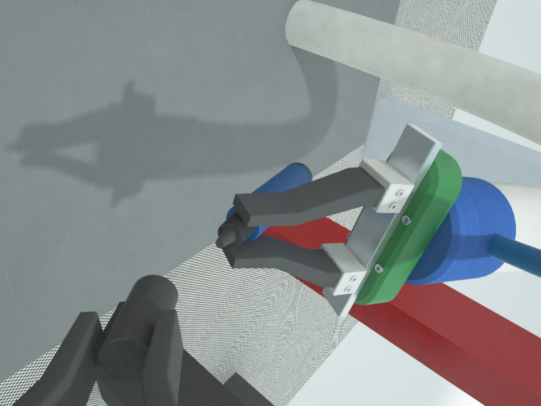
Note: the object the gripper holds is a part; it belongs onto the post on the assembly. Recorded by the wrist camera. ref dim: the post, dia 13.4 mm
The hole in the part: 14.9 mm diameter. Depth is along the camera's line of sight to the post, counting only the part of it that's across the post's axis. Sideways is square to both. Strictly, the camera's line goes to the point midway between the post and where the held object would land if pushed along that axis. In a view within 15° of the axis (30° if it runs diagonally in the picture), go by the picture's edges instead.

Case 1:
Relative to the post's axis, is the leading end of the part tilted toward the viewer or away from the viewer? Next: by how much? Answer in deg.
18° away
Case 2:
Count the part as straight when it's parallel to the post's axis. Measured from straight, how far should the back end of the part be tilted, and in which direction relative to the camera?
18°, away from the camera
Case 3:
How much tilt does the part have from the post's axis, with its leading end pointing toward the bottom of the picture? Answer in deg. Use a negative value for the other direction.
-16
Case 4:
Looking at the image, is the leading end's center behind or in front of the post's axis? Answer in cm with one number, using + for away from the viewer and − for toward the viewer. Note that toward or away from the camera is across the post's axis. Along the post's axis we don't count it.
+1.59
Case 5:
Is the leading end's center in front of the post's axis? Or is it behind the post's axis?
behind
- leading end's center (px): (155,294)
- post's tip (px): (219,243)
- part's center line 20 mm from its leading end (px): (141,326)
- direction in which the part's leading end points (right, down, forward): [-0.01, -0.37, 0.93]
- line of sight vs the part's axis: 36°
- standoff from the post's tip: 3.02 cm
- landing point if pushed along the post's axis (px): (197,259)
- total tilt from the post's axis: 24°
